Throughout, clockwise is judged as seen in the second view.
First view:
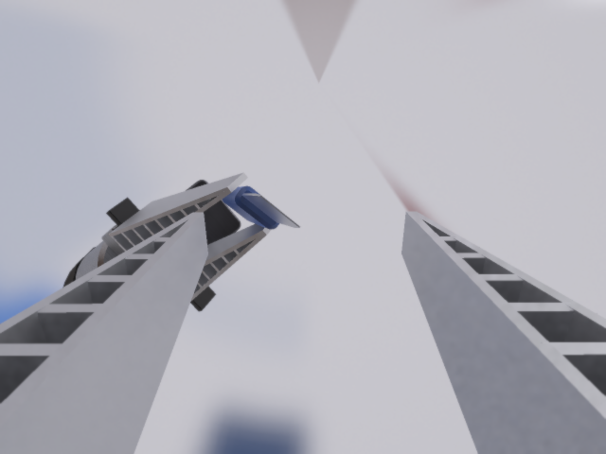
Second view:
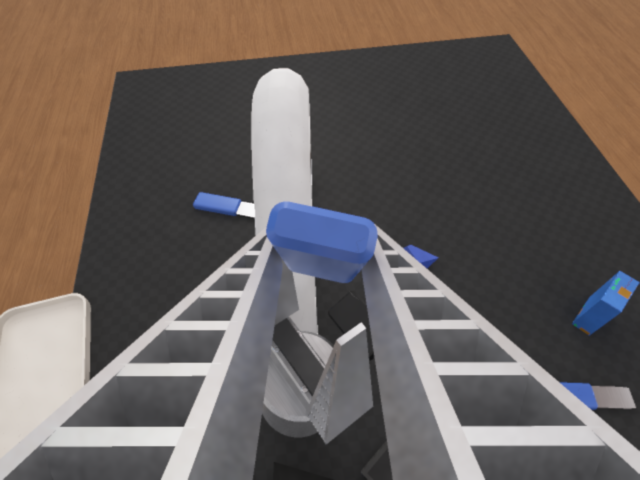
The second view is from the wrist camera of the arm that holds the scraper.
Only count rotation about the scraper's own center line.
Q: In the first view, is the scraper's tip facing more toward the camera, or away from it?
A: Toward

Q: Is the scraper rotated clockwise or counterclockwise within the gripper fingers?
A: Clockwise

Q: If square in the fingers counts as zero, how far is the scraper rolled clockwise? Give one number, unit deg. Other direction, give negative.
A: 13
